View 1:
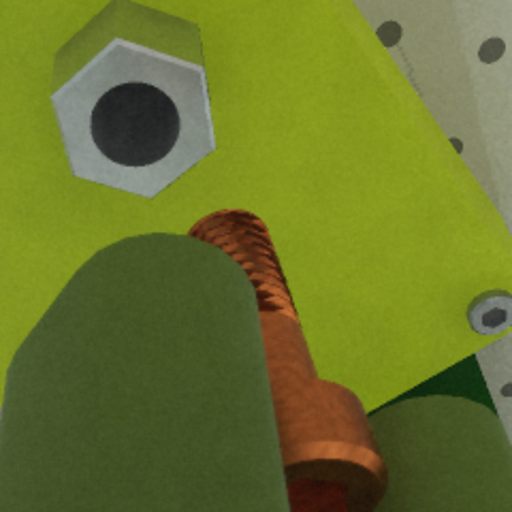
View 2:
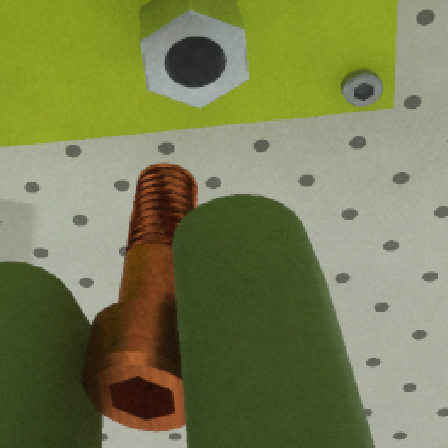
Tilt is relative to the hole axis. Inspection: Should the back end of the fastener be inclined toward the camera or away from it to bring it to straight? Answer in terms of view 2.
The back end should be inclined 2° toward the camera.

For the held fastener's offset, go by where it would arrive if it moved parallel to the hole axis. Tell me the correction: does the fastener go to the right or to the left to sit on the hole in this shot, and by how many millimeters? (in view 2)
To the right, 5.7 millimeters

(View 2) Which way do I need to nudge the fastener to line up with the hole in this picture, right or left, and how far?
Right, 5.7 mm

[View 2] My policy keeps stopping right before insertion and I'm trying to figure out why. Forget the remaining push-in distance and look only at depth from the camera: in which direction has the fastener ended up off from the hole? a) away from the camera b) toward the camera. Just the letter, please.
a

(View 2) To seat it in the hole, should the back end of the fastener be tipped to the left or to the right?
right
